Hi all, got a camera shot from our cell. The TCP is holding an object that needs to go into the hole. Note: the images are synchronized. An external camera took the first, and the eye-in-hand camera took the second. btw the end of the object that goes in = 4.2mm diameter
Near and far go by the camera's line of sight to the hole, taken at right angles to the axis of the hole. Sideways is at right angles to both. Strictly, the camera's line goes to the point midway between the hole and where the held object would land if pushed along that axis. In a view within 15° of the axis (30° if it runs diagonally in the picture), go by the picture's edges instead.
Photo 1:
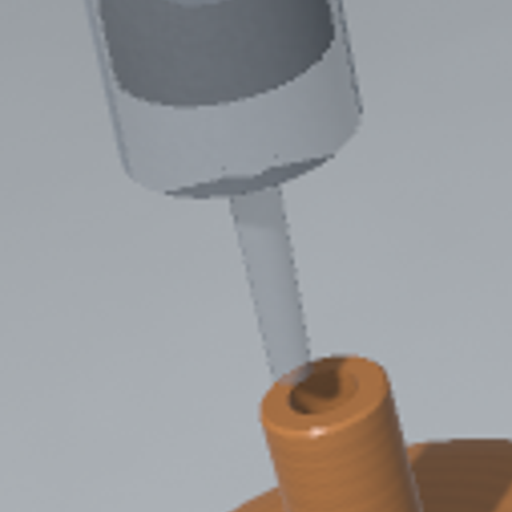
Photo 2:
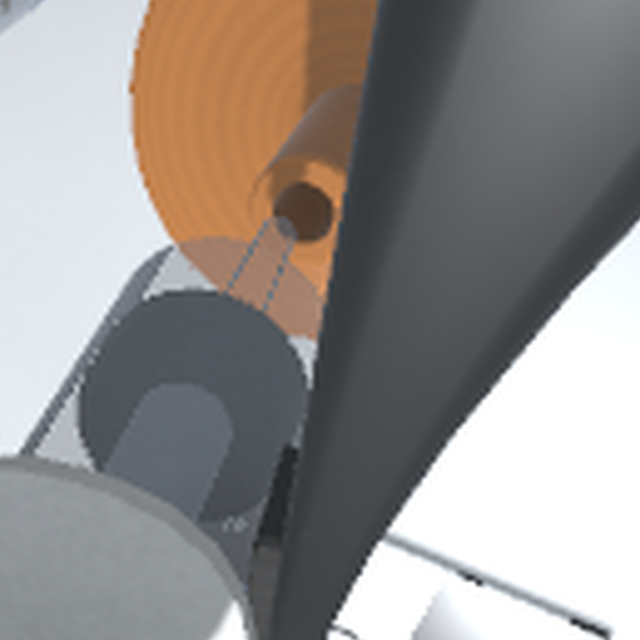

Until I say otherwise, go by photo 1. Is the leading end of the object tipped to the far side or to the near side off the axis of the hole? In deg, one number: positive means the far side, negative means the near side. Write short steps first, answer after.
Leading end at [292, 372]
30 mm back along its center line: [226, 57]
If it were straight, that would be at [207, 55]
The difference has a component of 6.7 px to the near side
At about 5.75 px/mm, that's 6.7 / 5.75 = 1.2 mm
Its rear end leans asin(1.2 / 30) = 2° that way, so its leading end points to the far side
So: 2
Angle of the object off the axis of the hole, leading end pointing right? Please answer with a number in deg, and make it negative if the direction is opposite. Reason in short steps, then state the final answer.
Leading end at [292, 372]
30 mm back along its center line: [226, 57]
If it were straight, that would be at [207, 55]
The difference has a component of 18.2 px right
At about 13.28 px/mm, that's 18.2 / 13.28 = 1.4 mm
Its rear end leans asin(1.4 / 30) = 3° that way, so its leading end points left
So: -3
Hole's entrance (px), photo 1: [323, 392]
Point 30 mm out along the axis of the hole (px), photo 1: [240, 78]
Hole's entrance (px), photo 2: [303, 213]
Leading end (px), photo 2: [278, 233]
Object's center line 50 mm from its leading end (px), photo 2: [137, 521]
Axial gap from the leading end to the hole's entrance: 2.7 mm
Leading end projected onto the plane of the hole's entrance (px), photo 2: [285, 222]
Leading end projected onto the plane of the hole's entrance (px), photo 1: [299, 399]
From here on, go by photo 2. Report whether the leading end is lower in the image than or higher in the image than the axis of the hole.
Lower
